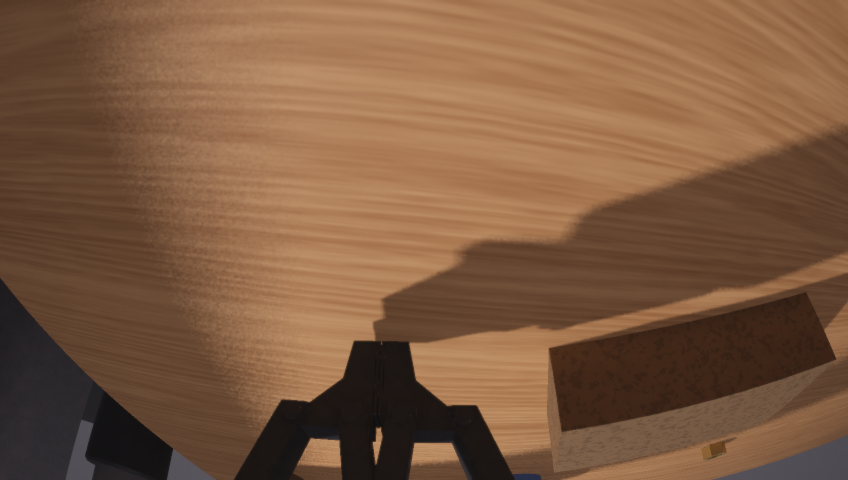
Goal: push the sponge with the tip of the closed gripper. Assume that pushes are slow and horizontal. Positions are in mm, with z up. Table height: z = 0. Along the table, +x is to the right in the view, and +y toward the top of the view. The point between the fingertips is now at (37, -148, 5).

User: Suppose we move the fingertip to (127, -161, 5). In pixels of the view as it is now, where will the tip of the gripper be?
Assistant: (654, 358)

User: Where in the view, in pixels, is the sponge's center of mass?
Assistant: (680, 395)

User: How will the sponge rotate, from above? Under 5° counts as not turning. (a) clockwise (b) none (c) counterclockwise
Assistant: a

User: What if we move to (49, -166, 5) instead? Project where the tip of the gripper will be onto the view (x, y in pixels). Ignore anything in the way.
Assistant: (422, 377)

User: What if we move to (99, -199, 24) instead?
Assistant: (558, 452)
